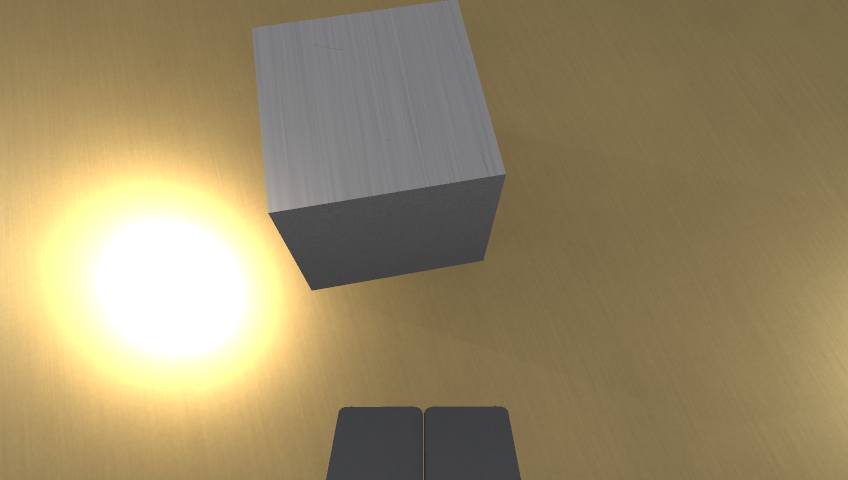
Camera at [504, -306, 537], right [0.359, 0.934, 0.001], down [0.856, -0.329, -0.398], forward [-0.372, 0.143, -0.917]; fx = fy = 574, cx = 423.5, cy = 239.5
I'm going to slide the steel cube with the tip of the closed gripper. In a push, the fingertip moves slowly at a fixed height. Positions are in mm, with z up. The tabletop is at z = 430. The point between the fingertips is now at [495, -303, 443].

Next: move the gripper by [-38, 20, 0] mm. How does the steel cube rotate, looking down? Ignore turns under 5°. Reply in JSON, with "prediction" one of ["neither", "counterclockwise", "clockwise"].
{"prediction": "counterclockwise"}
